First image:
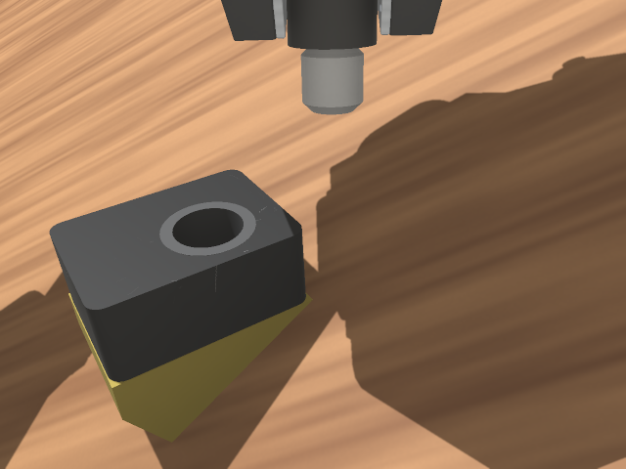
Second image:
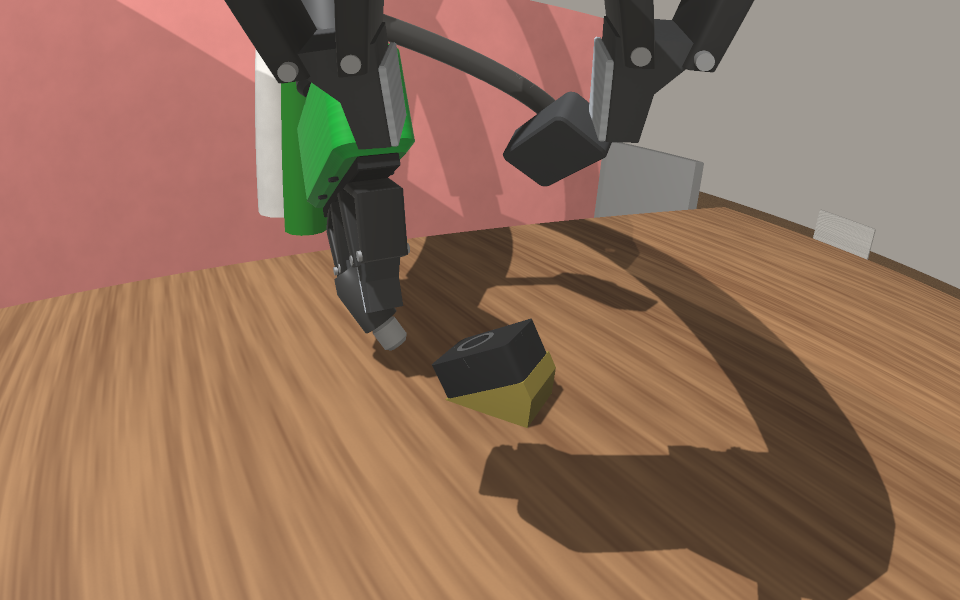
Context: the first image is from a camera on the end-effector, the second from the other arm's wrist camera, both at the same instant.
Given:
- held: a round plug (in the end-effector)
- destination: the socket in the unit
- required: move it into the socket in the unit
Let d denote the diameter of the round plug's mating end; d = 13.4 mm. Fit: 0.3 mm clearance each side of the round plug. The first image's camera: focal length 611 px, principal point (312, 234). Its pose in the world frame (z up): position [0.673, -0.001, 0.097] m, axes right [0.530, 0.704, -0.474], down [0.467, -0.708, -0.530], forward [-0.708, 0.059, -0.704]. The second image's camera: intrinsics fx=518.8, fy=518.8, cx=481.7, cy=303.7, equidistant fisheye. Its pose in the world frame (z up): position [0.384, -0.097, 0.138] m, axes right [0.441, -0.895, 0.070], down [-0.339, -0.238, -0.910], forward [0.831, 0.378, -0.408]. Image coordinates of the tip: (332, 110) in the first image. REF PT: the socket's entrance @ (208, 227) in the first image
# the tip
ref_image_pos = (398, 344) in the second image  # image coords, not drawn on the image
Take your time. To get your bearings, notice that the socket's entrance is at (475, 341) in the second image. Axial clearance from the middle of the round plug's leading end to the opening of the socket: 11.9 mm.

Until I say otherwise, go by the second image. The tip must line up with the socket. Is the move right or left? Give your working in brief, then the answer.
Tip at (398, 344), socket at (475, 341)
Gap along the axis ≈ 11.9 mm
Pushed straight in, it lands at (408, 366)
Its miss has a component of 70.8 px left
Scale that way ≈ 2.09 px/mm
Offset = 70.8 / 2.09 = 33.9 mm
Answer: right
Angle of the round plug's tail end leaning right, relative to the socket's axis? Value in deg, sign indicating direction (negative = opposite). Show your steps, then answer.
Tip at (398, 344)
30 mm back along its center line: (361, 295)
If it were straight, that would be at (371, 288)
The difference has a component of 11.8 px left
At about 2.06 px/mm, that's 11.8 / 2.06 = 5.7 mm
Its tail end leans asin(5.7 / 30) = 11° that way, so its tip points right
Answer: -11
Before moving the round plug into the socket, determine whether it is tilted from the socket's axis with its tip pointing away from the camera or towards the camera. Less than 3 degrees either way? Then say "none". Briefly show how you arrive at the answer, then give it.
If it were straight, the round plug would be seen about 81° from end-on
It's seen about 79° from end-on
Its tail end leans 81 - 79 = 2° towards the camera, so its tip points away from the camera
Answer: none
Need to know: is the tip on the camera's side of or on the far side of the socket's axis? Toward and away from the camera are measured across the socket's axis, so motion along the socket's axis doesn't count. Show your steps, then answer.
The second image: tip at (398, 344), socket at (475, 341)
The first image: tip at (332, 110), socket at (208, 227)
Let g be the gap along the axis, d the offset away from the second image's camera, and s the offset to the right in the second image
s ≈ -33.9 mm
In the second image it looks 14.4 mm out along the axis: 0.98 g + 0.21 d + 0.02 s = 14.4
In the first image it looks 31.0 mm across the axis (right is positive): 0.85 d - 0.53 s = 31.0
Solving: g = 12.1 mm, d = 15.3 mm
Answer: far side
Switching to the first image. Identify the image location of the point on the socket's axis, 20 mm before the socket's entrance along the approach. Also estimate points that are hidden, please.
(192, 134)
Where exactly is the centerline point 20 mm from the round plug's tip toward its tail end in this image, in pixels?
(331, 14)
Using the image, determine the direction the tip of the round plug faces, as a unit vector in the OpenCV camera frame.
[0.02, 0.92, 0.40]
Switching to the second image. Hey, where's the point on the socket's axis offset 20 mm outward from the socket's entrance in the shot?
(457, 302)
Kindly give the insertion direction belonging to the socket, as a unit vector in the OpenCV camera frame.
[0.41, 0.90, 0.15]
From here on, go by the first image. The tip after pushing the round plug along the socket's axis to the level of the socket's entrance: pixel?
(333, 158)
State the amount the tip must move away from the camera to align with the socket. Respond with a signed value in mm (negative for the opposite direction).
-24.7
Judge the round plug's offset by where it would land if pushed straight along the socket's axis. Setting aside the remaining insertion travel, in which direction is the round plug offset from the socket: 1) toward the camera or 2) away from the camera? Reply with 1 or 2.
2
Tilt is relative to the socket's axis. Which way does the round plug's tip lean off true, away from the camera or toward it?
Toward
